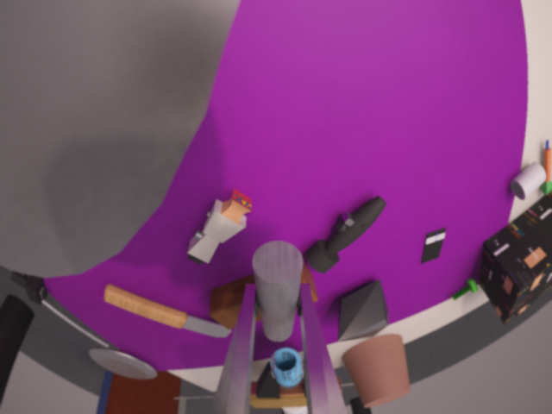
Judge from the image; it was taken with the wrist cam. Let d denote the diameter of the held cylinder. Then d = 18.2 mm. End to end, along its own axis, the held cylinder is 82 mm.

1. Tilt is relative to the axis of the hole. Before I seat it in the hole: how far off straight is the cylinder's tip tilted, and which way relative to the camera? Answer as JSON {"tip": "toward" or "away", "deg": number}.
{"tip": "away", "deg": 11}
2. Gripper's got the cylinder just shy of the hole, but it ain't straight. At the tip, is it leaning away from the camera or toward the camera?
Away
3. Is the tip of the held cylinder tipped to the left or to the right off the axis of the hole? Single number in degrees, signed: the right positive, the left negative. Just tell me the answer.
-3
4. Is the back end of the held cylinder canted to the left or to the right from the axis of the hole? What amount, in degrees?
Right, 3°
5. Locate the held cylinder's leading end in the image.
[278, 328]
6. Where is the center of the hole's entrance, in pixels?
[285, 361]
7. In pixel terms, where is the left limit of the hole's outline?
[274, 363]
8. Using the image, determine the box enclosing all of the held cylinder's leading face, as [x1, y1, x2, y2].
[263, 315, 292, 341]
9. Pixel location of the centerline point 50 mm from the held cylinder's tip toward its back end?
[277, 297]
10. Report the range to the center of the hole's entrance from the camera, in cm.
23.2 cm
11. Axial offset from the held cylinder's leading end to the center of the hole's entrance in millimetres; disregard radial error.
Unclear from this far: about 55 to 79 mm. A closer look would help.
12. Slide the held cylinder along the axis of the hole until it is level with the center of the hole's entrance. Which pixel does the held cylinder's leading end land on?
[285, 363]
